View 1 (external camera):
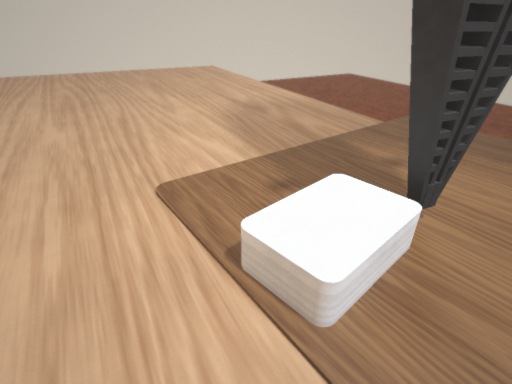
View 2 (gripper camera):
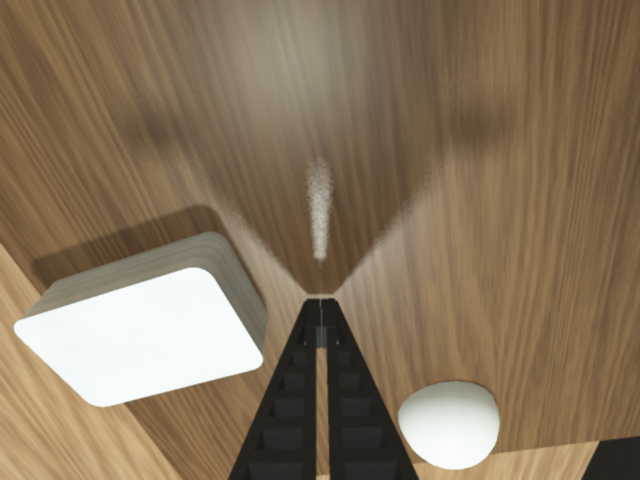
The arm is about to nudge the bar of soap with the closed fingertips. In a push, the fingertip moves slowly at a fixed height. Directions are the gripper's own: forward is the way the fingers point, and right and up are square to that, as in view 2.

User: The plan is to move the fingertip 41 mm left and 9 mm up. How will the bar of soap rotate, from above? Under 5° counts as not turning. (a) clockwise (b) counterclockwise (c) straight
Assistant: b

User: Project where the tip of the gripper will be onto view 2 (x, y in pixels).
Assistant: [217, 291]

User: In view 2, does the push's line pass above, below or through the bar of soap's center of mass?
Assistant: Above it
